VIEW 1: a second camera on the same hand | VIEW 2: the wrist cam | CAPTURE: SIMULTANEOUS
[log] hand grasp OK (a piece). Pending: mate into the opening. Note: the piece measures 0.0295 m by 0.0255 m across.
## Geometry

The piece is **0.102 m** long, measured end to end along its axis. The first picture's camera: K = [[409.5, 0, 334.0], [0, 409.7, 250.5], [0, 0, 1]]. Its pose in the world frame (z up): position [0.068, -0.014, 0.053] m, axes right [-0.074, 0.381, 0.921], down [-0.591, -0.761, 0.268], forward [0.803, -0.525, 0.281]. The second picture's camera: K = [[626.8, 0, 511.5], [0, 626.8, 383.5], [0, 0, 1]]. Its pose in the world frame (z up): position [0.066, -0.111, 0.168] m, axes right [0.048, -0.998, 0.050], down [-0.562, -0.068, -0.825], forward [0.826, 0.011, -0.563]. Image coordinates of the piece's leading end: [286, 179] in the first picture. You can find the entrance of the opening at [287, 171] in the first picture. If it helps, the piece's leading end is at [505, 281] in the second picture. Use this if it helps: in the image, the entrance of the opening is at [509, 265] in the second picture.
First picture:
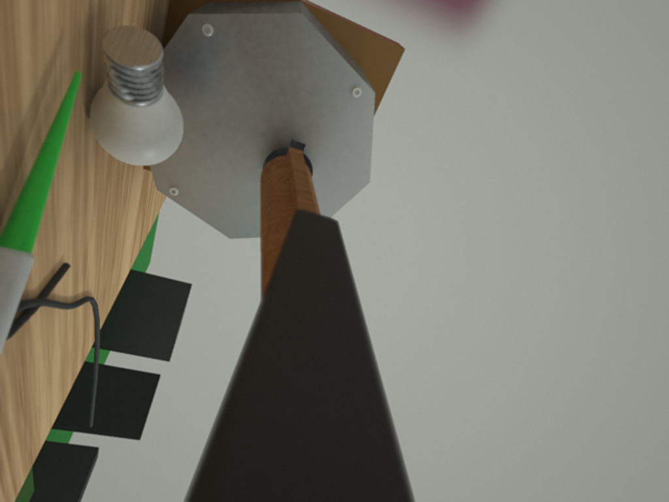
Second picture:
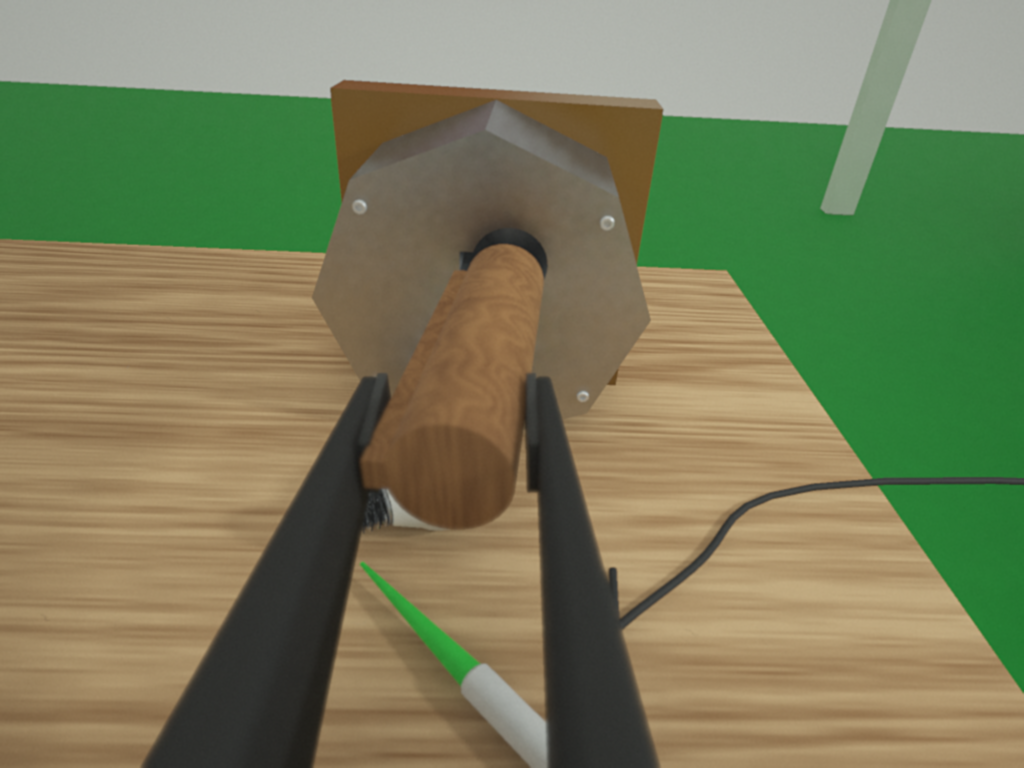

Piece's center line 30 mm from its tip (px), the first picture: [289, 208]
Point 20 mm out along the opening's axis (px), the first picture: [287, 189]
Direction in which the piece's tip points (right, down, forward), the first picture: [-0.15, -0.57, 0.81]
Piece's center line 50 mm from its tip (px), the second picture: [485, 352]
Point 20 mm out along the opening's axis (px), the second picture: [506, 290]
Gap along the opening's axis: 11.8 mm
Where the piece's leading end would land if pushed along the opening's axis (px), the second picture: [507, 267]
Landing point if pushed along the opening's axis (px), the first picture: [286, 169]
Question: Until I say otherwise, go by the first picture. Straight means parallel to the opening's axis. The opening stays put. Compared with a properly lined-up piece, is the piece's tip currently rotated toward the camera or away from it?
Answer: The tip is rotated 2° away from the camera.
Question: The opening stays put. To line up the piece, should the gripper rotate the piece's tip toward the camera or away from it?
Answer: Rotate the tip 2° toward the camera.
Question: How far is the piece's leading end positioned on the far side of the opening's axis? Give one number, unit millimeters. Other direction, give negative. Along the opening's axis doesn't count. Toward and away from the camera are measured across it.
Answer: -1.0
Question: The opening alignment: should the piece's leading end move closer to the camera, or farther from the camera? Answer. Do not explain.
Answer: Farther
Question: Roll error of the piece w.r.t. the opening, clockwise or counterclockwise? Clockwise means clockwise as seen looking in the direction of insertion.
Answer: Counterclockwise
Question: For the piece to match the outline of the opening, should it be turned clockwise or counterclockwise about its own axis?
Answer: Clockwise
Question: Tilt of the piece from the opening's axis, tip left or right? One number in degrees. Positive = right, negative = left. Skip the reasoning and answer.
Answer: -4
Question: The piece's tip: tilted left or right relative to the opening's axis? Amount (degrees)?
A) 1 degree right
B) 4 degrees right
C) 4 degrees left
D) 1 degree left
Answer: C
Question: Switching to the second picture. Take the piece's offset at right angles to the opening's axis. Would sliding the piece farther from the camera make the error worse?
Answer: Yes
